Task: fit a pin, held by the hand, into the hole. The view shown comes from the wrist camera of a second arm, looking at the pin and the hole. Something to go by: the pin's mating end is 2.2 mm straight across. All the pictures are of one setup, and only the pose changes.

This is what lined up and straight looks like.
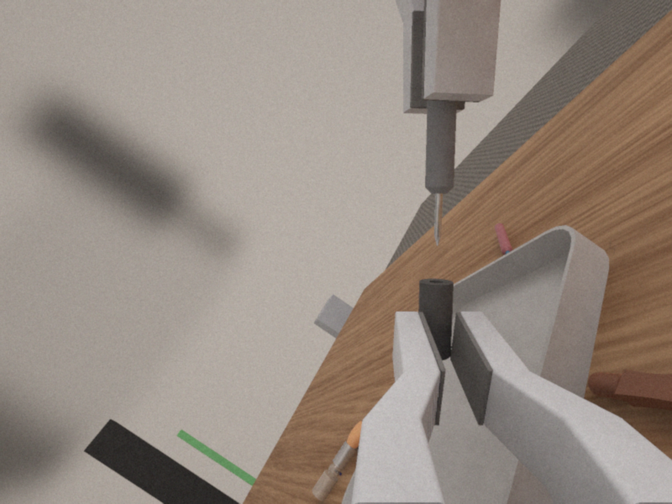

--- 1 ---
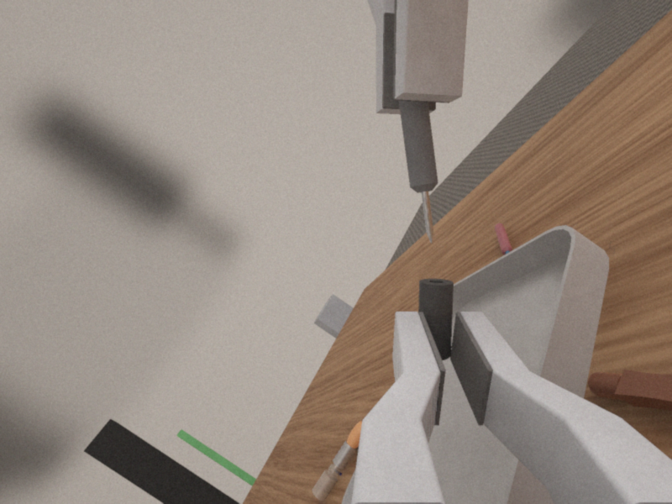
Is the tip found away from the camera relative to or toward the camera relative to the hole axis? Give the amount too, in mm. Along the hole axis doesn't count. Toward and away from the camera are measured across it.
0.7 mm toward
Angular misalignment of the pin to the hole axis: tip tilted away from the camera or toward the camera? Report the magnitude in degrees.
0.8° toward
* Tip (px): (431, 243)

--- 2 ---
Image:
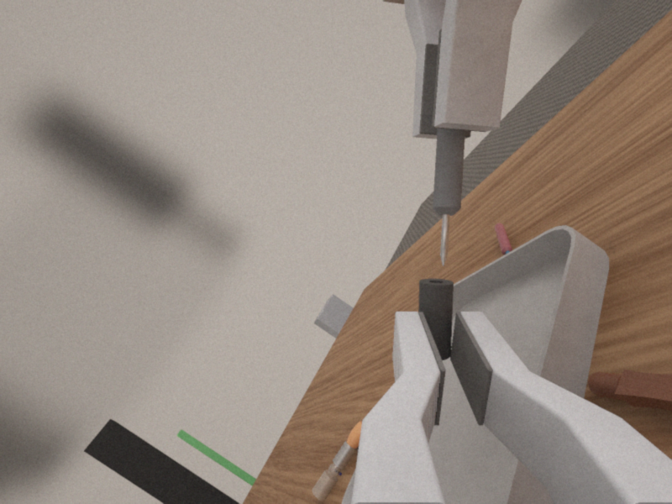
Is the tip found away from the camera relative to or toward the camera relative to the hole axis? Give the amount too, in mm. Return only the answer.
0.8 mm away
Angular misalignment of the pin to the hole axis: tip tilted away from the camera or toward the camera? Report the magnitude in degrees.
8.5° toward
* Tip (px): (443, 265)

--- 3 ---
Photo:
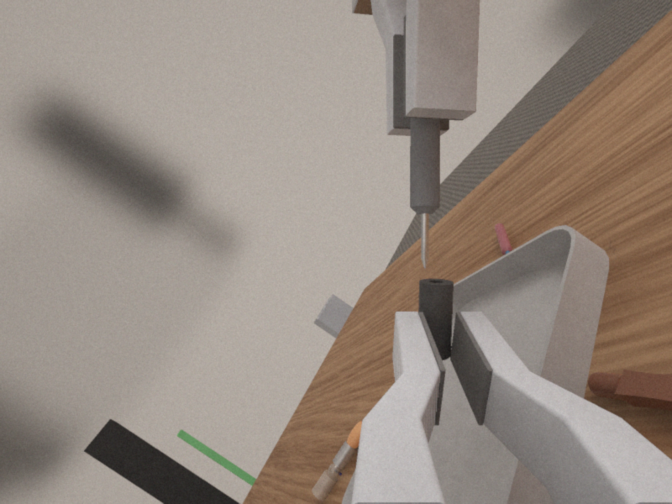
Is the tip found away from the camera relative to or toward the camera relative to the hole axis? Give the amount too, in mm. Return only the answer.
9.1 mm toward
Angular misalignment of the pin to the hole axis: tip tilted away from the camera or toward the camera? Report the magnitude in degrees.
6.5° toward
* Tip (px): (424, 268)

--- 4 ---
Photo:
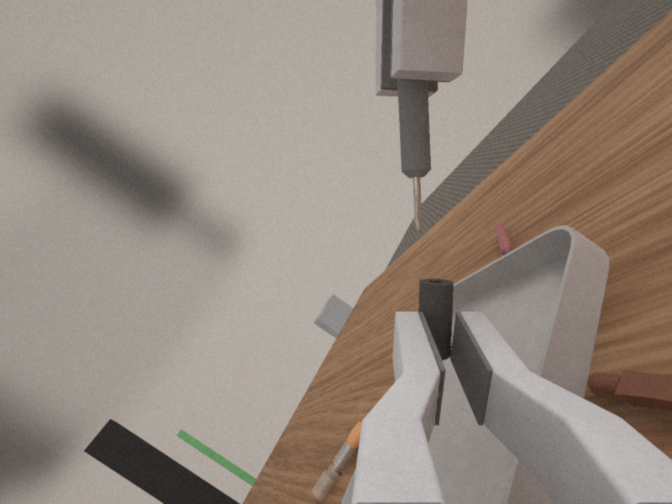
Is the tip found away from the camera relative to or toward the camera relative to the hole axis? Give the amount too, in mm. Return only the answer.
6.3 mm toward
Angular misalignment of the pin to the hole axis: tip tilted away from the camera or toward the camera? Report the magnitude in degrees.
1.1° toward
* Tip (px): (418, 231)

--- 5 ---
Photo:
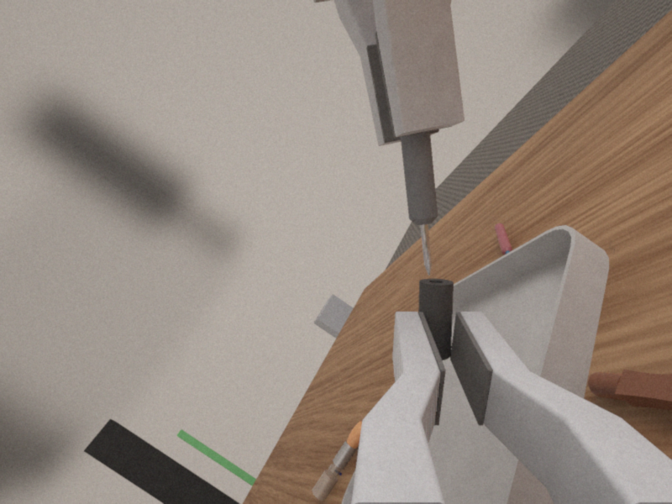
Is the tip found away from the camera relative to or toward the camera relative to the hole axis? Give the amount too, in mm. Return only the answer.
3.1 mm toward
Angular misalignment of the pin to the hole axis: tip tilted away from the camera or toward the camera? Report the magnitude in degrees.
3.1° away
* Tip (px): (429, 275)

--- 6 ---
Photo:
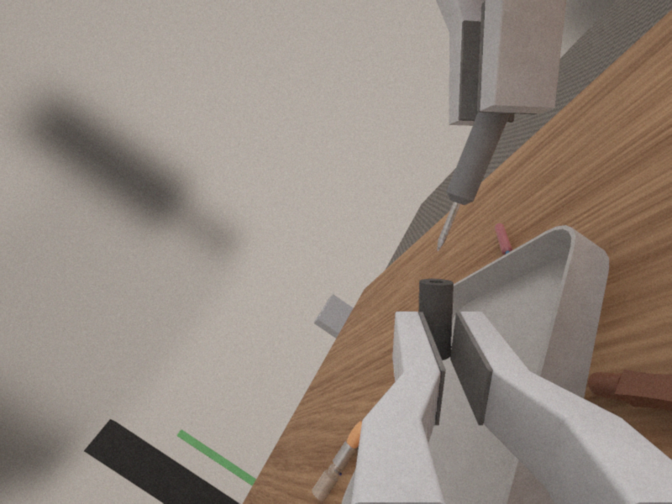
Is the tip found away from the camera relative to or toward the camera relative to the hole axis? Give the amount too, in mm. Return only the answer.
1.5 mm away
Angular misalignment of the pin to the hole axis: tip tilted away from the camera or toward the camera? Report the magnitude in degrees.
2.4° away
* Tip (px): (437, 250)

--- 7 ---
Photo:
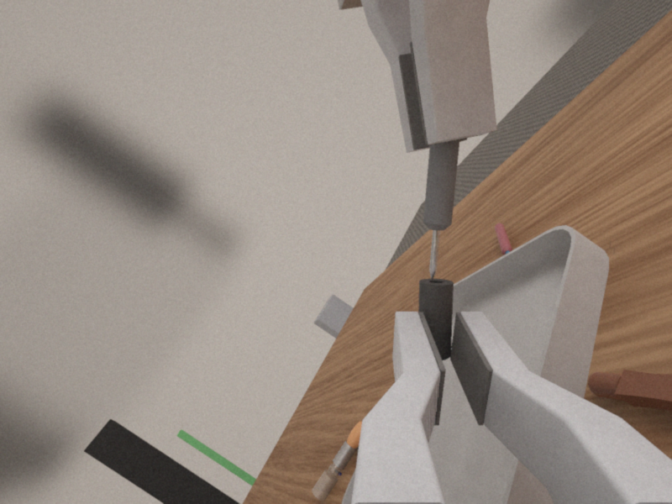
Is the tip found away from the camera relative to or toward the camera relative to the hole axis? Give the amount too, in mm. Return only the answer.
0.4 mm away
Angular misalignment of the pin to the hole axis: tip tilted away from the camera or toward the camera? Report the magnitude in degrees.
1.6° away
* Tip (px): (432, 280)
